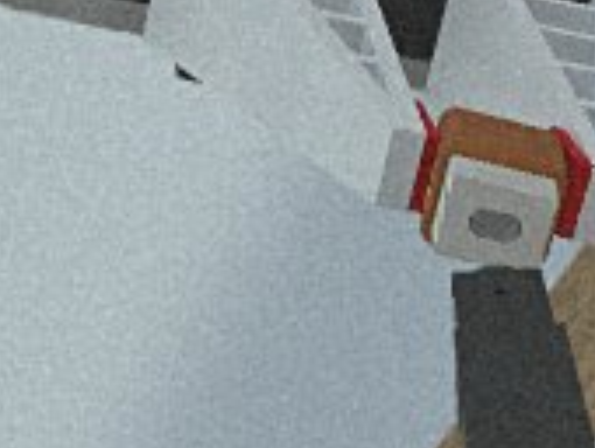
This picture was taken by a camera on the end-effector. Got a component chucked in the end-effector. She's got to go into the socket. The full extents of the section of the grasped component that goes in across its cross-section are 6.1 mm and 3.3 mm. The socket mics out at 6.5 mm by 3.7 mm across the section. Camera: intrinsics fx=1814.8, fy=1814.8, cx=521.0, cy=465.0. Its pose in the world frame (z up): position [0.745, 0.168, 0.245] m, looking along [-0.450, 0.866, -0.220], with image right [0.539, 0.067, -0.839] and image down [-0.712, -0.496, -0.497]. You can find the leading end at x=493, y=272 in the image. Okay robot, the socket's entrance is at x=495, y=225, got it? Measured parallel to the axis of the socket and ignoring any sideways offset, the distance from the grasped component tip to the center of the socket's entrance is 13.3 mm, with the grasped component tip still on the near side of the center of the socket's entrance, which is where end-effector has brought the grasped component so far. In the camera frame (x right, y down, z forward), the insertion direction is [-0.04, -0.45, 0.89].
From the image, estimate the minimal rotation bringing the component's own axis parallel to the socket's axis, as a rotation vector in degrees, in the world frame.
[-2, 0, -1]
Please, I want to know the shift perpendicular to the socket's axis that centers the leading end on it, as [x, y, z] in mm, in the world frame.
[1.1, 0.1, 0.1]
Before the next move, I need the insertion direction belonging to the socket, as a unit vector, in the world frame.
[-0.10, 0.99, 0.06]
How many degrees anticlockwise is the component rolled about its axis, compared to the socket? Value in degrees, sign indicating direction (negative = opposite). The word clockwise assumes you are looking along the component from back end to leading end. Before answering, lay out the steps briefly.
Across its leading end, its midline runs from x=478, y=273 to x=509, y=271
Matched to the socket, that would run from x=478, y=269 to x=508, y=275
So it's rolled about 16° anticlockwise
Answer: 16
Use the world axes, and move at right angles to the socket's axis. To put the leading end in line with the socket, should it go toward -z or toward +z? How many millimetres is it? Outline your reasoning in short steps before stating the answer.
Move to the right ≈ 0.5 mm, along [0.58, 0.10, -0.81]
Move further from the camera ≈ -1.0 mm, along [-0.81, -0.05, -0.59]
z: 0.5 × -0.81 + -1.0 × -0.59 = 0.2 mm
Answer: +z, 0.2 mm
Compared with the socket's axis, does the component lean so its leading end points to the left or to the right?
left
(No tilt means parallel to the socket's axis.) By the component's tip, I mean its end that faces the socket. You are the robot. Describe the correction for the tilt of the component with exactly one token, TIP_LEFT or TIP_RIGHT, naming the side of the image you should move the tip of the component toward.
TIP_RIGHT
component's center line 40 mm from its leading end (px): x=520, y=422
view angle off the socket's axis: 19°
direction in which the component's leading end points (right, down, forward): [-0.08, -0.45, 0.89]
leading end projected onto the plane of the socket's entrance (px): x=491, y=233
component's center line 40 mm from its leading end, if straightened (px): x=502, y=421
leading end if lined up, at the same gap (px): x=497, y=264
